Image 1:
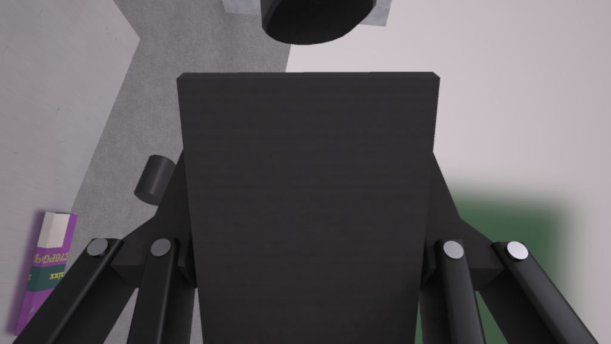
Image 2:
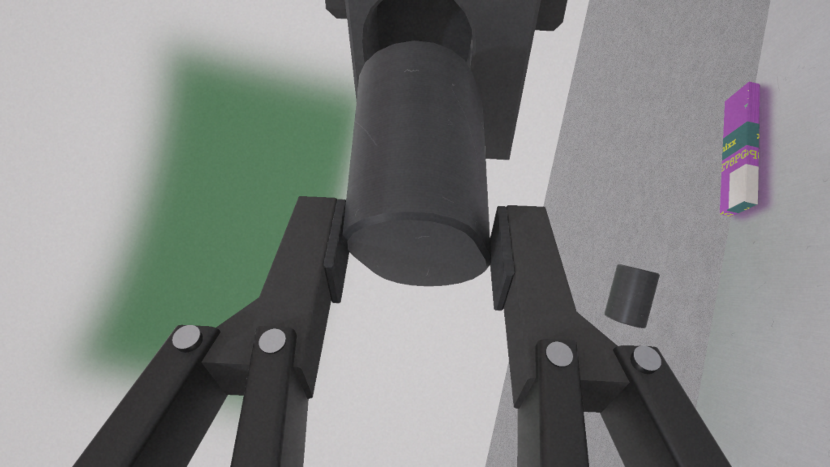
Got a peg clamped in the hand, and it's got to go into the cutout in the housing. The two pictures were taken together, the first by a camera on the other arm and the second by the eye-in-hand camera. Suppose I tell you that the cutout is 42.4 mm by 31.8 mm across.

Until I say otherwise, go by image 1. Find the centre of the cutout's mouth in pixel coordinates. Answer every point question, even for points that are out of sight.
[325, 75]

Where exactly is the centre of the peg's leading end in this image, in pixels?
[316, 20]

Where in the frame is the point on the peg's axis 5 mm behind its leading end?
[315, 4]

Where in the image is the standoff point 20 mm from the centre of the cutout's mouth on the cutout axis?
[326, 6]

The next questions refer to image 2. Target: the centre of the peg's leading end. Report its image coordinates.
[423, 97]

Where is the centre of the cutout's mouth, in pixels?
[418, 62]

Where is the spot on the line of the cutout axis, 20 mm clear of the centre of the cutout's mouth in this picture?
[412, 98]

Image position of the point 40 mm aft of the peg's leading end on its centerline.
[420, 222]

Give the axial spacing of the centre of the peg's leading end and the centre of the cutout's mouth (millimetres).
16.3 mm

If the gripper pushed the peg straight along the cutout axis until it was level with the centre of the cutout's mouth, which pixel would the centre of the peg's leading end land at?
[427, 68]

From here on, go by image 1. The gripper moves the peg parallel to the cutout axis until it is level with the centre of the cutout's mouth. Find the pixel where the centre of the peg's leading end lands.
[316, 75]

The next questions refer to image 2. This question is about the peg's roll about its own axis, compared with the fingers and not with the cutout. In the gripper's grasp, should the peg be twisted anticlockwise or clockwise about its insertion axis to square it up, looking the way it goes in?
Clockwise

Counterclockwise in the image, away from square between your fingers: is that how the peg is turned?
Yes

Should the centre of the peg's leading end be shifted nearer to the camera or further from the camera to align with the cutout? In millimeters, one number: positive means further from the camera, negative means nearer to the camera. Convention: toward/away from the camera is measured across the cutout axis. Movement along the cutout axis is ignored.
-1.5

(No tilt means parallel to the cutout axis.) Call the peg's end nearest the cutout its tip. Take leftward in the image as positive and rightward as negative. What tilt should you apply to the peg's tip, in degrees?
-6°

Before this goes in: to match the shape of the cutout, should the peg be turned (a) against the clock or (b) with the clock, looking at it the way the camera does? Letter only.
b

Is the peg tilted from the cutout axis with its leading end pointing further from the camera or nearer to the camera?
Nearer

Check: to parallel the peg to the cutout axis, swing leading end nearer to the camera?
No

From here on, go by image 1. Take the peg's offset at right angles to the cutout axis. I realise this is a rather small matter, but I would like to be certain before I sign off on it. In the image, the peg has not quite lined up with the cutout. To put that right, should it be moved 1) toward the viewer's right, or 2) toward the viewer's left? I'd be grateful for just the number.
1

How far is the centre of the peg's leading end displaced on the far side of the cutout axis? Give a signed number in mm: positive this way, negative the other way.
1.8
